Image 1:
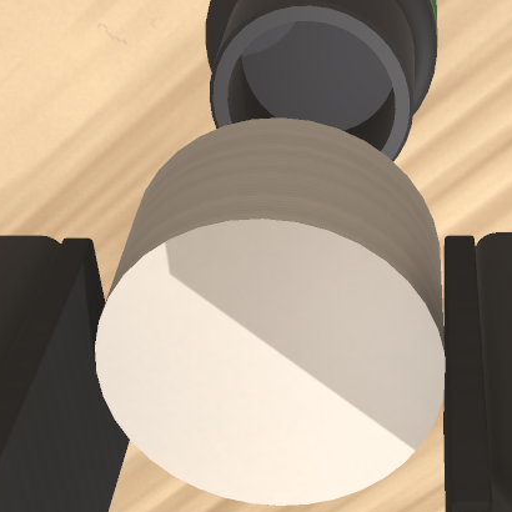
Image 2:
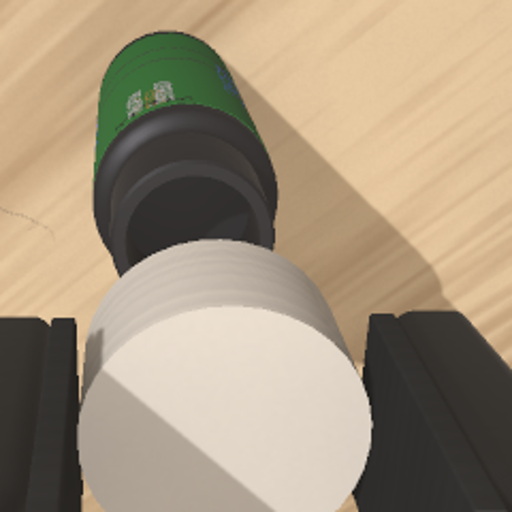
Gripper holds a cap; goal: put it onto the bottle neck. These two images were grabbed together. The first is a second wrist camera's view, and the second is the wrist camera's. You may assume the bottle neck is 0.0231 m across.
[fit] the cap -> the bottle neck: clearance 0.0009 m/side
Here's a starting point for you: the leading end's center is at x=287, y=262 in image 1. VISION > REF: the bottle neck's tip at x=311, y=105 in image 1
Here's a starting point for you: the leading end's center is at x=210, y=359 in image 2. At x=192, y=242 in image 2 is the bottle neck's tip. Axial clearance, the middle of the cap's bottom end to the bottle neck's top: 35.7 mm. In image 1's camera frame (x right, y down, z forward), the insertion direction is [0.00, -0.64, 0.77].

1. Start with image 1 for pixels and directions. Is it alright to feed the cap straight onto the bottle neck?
Yes. It's lined up and straight, so guide it straight on.
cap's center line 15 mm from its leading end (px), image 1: x=274, y=357
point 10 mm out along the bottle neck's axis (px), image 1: x=305, y=143
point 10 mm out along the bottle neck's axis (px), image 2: x=197, y=269
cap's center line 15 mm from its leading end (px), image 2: x=221, y=428
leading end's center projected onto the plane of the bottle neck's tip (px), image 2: x=190, y=244
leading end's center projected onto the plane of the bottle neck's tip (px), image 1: x=314, y=102
